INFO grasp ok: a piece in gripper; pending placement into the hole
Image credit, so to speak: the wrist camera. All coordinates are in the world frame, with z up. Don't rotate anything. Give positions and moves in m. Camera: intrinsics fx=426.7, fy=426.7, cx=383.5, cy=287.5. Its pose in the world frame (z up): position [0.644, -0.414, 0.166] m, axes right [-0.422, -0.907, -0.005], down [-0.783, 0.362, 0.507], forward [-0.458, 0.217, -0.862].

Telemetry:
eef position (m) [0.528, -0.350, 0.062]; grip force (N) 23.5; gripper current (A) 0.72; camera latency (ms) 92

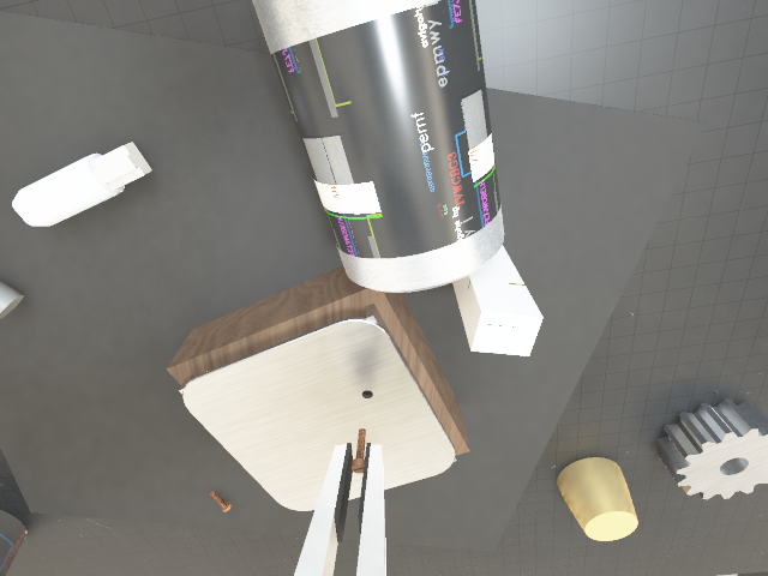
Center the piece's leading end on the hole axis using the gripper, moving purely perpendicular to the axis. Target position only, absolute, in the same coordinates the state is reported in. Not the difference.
[0.535, -0.355, 0.062]
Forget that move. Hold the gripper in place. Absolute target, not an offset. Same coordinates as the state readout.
[0.528, -0.350, 0.062]
